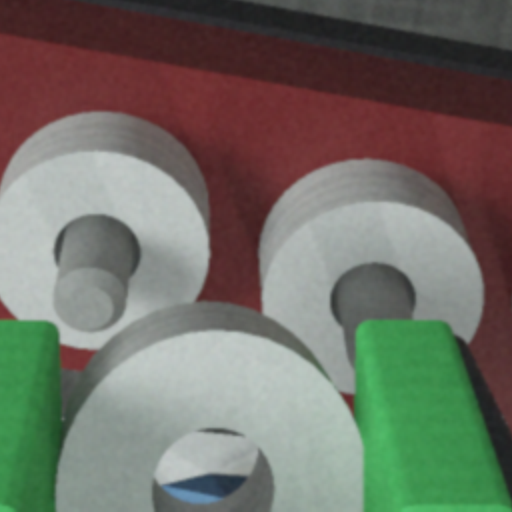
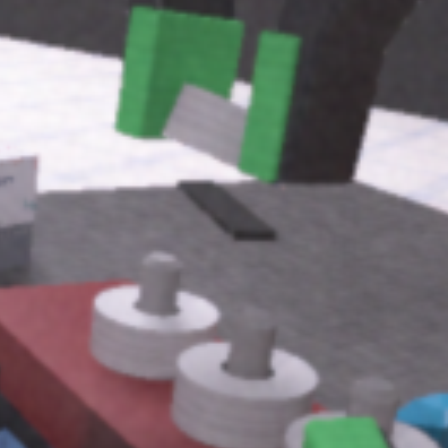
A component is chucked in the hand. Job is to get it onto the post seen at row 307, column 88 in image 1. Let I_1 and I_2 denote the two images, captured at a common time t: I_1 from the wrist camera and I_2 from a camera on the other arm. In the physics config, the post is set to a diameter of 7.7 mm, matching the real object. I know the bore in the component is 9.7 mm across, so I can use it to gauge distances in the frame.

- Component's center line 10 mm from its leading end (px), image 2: [245, 112]

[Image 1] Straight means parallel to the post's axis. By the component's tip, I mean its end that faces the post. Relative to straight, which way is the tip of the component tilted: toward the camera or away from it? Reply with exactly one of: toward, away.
away

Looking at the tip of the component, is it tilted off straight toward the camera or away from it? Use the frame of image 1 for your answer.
Away
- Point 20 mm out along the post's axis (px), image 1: [68, 439]
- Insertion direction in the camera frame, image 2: [-0.10, 0.98, 0.16]
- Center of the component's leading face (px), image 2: [222, 162]
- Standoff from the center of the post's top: 22 mm

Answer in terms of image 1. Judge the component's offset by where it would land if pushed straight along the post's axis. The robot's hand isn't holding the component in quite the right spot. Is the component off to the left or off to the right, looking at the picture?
It's off to the right.

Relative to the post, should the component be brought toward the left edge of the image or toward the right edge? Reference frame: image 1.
It should be brought toward the left edge.
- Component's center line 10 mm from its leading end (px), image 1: [213, 489]
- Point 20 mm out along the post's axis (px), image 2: [175, 157]
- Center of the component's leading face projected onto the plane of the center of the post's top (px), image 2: [208, 275]
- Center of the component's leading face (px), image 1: [202, 445]

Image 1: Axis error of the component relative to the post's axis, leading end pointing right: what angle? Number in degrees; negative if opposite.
-3

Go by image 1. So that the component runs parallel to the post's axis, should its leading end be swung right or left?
Right

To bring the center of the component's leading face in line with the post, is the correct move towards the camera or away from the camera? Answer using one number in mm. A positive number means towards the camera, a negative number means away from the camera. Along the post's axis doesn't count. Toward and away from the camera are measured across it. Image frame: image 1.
-2

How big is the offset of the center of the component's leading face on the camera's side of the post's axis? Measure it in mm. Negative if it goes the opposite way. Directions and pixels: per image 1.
2
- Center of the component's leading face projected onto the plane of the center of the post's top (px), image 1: [203, 301]
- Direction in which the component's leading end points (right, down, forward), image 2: [-0.41, 0.91, 0.00]
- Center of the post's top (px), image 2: [163, 257]
